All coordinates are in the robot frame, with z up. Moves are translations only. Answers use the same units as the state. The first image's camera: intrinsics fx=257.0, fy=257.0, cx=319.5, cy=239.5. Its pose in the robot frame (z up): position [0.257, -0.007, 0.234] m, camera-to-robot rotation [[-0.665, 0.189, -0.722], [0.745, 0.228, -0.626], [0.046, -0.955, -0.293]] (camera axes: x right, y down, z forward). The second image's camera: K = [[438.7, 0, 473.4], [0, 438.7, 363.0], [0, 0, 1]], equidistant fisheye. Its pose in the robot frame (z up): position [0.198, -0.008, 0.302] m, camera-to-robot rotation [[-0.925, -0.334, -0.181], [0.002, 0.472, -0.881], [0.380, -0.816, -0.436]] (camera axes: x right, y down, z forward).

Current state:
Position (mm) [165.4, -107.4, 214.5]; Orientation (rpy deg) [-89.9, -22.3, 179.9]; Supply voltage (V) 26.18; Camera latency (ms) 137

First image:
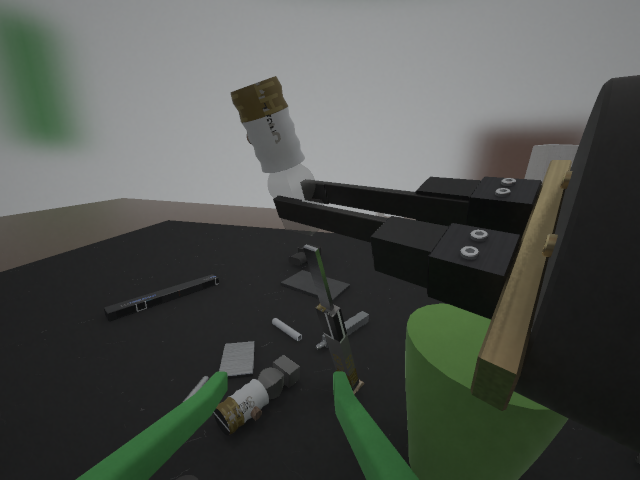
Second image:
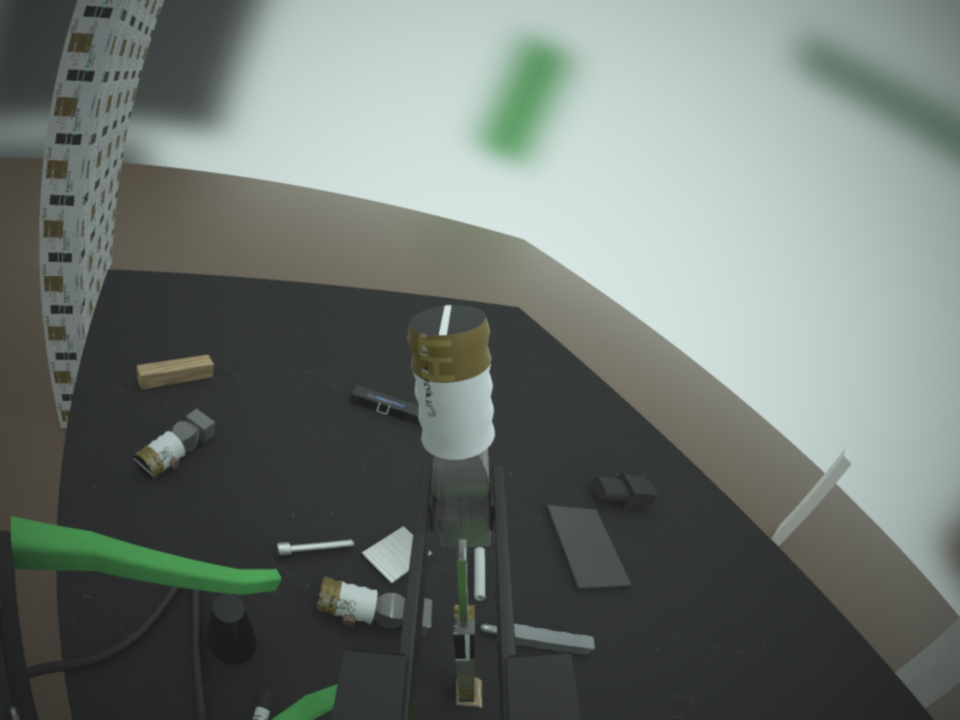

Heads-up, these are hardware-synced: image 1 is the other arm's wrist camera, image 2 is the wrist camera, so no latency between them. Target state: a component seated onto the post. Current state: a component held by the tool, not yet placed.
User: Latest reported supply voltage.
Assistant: 26.18 V
